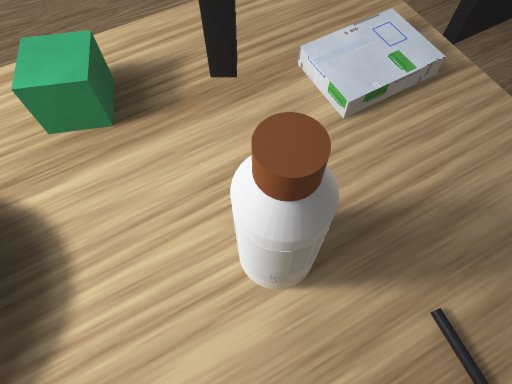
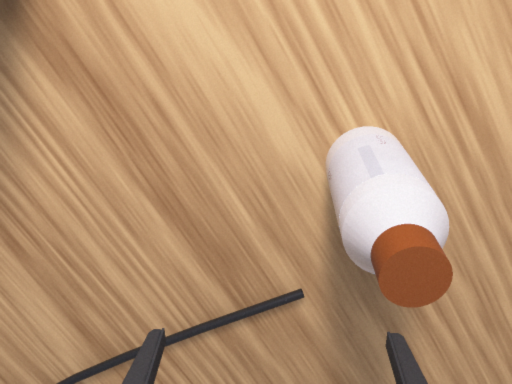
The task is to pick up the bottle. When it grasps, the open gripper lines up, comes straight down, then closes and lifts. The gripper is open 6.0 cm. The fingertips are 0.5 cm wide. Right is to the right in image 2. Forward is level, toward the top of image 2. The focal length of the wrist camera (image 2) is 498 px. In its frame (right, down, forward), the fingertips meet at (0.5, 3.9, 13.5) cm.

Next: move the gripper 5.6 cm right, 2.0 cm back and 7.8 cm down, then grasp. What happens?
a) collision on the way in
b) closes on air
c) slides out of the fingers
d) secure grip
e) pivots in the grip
d
